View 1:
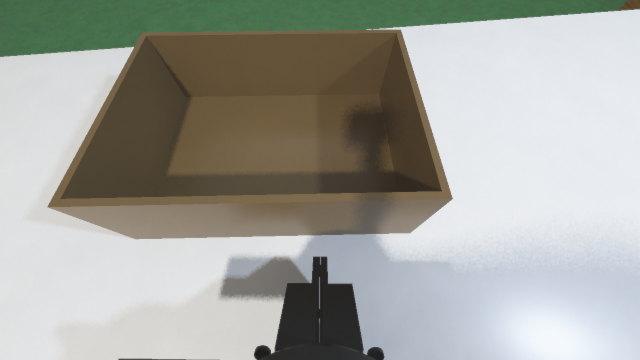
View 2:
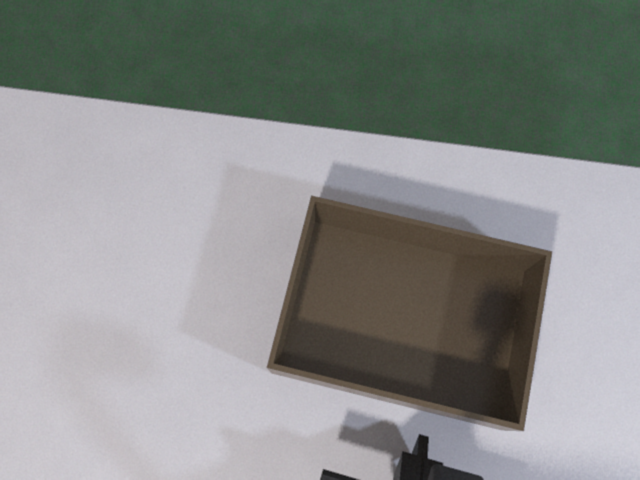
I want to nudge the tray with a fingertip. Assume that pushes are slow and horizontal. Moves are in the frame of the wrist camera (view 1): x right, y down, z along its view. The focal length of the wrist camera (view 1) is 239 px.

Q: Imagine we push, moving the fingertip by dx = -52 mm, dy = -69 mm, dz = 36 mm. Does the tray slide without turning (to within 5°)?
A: No

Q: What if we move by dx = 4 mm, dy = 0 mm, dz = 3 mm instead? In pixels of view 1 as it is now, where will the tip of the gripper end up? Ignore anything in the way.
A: [326, 270]
